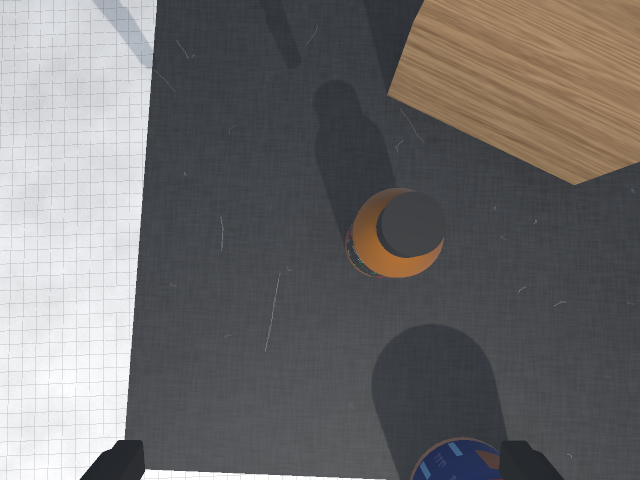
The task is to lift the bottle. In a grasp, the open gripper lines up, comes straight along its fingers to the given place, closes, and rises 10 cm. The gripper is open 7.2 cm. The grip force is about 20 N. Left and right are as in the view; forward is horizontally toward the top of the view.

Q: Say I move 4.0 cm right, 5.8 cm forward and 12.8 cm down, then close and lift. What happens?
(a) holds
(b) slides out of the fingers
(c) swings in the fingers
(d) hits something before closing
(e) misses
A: a
